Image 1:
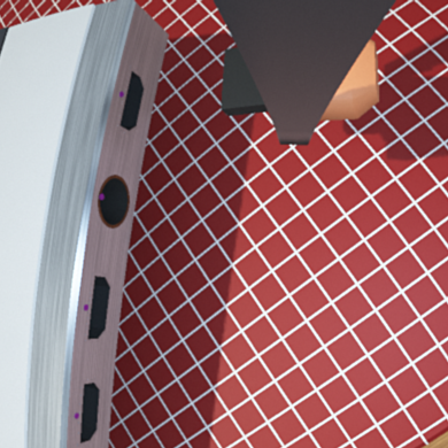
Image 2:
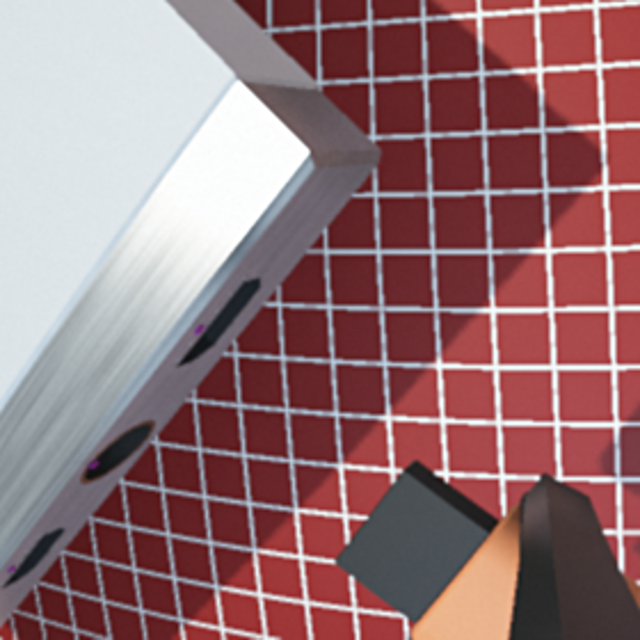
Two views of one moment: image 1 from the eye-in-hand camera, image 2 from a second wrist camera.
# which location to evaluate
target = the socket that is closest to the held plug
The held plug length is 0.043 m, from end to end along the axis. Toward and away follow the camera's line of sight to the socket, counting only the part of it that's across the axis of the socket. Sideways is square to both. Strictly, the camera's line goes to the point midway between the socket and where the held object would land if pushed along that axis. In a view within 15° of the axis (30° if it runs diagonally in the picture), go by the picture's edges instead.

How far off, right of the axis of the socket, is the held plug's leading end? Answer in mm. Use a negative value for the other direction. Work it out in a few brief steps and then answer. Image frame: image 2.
Leading end at (378, 507), socket at (222, 321)
Gap along the axis ≈ 38.0 mm
Pushed straight in, it lands at (199, 327)
Its miss has a component of 21.5 px left
Scale that way ≈ 6.24 px/mm
Offset = 21.5 / 6.24 = 3.4 mm
Answer: -3.4
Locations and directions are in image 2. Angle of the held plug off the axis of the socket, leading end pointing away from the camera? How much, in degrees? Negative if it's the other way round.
3
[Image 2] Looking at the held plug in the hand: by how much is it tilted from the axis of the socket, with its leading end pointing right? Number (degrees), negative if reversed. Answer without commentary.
-5
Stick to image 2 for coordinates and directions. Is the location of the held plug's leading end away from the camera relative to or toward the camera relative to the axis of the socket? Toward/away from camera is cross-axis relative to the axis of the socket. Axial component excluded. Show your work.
Image 2: leading end at (378, 507), socket at (222, 321)
Image 1: leading end at (228, 84), socket at (133, 102)
Let g be the gap along the axis, d the offset away from image 2's camera, and s the offset to the right in image 2
s ≈ -3.4 mm
In image 2 it looks 34.9 mm out along the axis: 0.97 g + 0.26 d = 34.9
In image 1 it looks -3.6 mm across the axis (down is positive): 0.82 d - 0.58 s = -3.6
Solving: g = 37.8 mm, d = -6.8 mm
Answer: Toward
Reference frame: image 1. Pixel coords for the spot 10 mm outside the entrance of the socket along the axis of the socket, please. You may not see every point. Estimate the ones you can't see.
(158, 100)
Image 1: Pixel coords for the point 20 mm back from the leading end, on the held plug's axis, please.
(295, 76)
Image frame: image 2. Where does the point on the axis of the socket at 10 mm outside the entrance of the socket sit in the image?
(265, 366)
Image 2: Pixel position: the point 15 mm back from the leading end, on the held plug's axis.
(461, 569)
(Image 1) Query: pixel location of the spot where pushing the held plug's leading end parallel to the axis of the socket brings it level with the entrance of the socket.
(120, 92)
